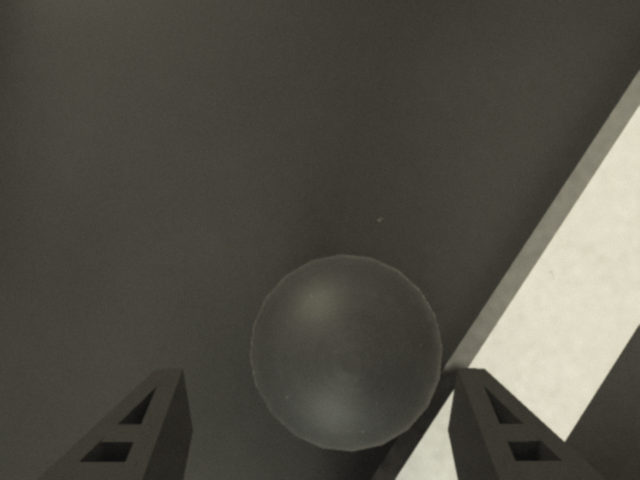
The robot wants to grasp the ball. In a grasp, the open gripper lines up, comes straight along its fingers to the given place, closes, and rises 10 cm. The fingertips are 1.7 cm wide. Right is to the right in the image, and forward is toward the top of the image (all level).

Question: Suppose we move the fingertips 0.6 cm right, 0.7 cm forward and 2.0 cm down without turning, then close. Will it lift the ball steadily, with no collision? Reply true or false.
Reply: true

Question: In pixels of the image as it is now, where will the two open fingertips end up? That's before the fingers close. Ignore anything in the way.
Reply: (232, 354) and (456, 353)
